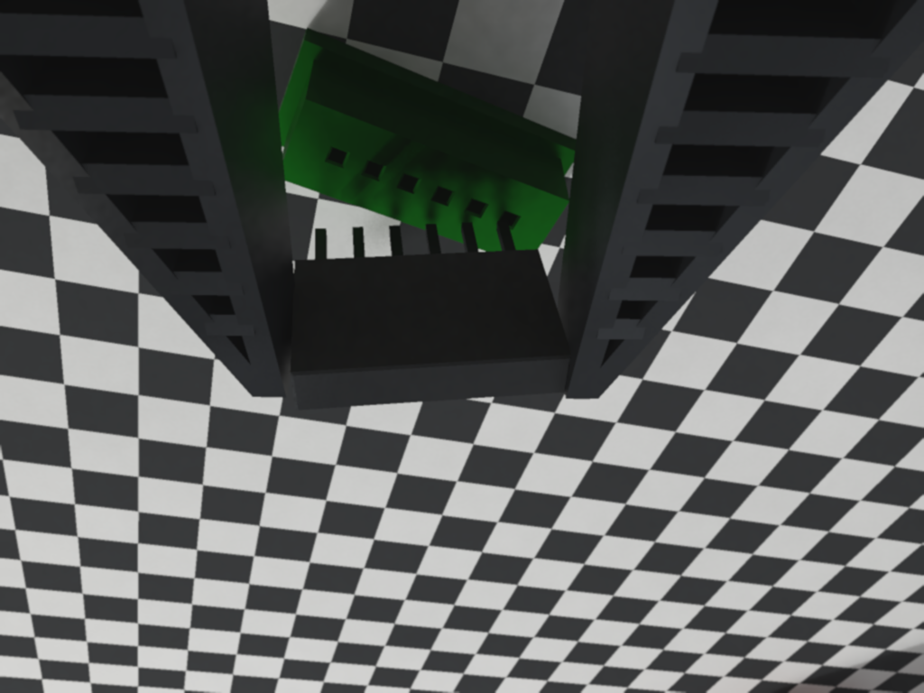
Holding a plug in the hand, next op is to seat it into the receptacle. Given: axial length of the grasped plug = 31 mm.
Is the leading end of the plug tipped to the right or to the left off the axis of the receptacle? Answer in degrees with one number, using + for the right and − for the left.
-5.3

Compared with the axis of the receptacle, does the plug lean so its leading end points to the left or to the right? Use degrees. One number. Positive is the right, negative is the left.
-5.3

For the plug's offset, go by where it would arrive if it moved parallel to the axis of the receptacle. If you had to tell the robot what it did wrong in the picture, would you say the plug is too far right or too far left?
I'd say it's too far left.

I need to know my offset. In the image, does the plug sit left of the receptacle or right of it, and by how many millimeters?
Left of it, 2 mm

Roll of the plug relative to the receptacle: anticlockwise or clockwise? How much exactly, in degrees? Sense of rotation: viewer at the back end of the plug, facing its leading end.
22.7° anticlockwise

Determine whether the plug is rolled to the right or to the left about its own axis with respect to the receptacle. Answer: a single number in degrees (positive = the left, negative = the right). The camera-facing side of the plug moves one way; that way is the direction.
22.7

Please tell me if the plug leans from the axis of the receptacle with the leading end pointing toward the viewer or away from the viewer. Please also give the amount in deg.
2.3° away

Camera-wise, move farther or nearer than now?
Nearer

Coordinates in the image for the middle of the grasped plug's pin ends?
[412, 229]

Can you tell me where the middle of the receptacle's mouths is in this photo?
[426, 189]

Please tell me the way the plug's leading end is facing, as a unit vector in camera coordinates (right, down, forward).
[-0.13, -0.67, 0.73]

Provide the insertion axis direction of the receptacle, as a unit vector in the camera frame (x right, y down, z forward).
[-0.04, -0.70, 0.71]

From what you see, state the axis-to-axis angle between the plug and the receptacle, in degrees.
5.8
